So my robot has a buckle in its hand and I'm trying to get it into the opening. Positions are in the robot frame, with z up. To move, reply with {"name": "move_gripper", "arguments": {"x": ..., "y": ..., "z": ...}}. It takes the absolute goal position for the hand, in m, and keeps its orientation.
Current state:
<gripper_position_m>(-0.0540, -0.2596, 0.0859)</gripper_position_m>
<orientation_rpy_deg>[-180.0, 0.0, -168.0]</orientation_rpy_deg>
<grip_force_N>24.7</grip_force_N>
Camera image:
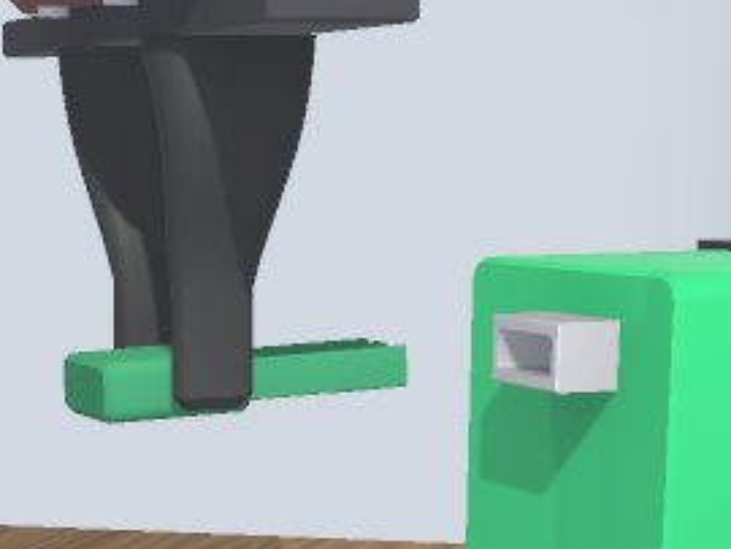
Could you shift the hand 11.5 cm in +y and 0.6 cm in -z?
{"name": "move_gripper", "arguments": {"x": -0.0540, "y": -0.1446, "z": 0.0799}}
